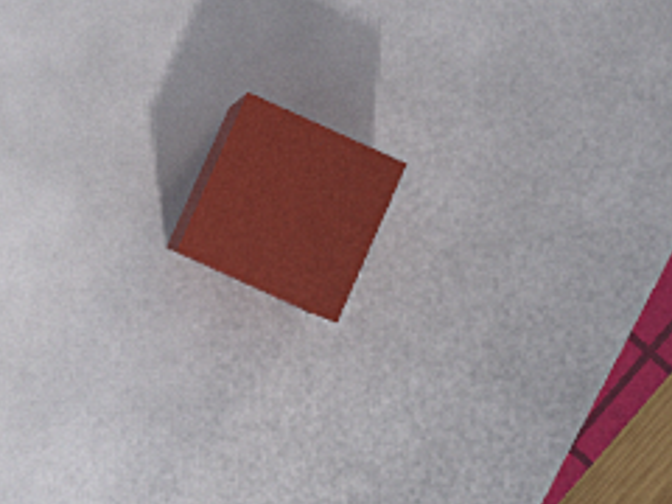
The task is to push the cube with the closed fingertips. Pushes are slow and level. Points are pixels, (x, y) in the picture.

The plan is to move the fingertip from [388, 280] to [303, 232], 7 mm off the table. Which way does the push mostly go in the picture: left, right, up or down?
left

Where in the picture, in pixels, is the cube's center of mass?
[279, 208]

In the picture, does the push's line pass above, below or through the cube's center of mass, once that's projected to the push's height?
Through it

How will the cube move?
It slides along with almost no turn.
